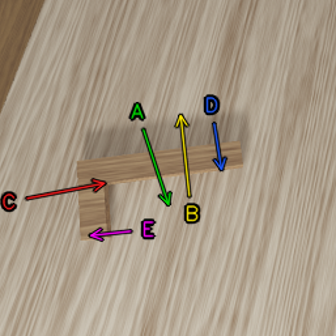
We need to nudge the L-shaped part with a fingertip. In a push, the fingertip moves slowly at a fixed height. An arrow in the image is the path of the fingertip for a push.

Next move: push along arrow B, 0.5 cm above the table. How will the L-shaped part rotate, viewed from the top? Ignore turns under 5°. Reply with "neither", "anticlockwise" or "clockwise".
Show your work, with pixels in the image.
The push goes from [189, 196] to [180, 115].
In the image, it goes mostly up.
The center of mass is at [145, 175].
The push's line passes right of the center of mass.
Pushing up, right of the center of mass, turns it counterclockwise.
Answer: anticlockwise
